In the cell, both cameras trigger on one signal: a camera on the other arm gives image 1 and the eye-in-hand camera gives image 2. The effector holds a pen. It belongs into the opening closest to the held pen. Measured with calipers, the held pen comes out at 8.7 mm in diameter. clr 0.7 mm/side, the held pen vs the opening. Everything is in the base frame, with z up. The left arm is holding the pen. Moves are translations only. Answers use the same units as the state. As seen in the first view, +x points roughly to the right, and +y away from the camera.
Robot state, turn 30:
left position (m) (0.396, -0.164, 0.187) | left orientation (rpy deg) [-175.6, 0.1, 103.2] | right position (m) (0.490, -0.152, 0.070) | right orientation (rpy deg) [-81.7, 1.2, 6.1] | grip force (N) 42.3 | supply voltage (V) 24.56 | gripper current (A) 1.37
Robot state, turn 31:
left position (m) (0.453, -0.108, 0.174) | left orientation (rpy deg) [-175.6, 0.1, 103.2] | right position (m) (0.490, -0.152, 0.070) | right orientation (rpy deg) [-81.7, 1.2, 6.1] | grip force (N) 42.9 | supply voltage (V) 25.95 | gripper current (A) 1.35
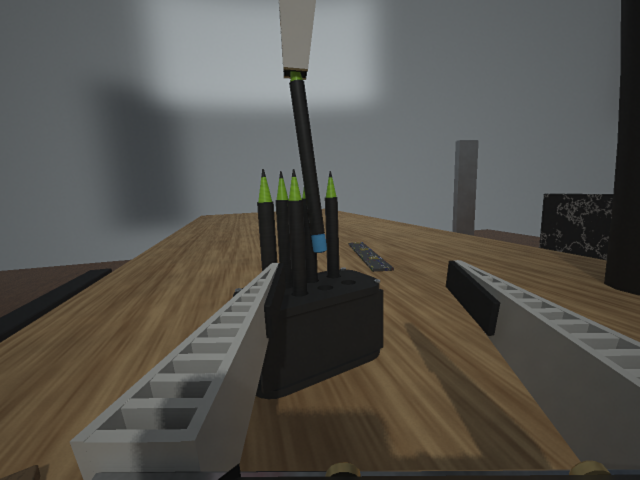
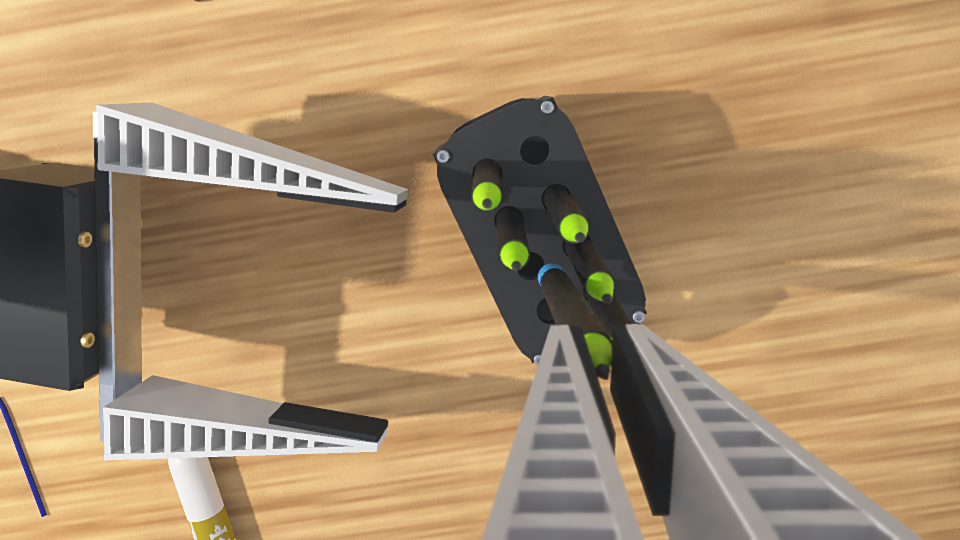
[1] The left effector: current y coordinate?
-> -0.108
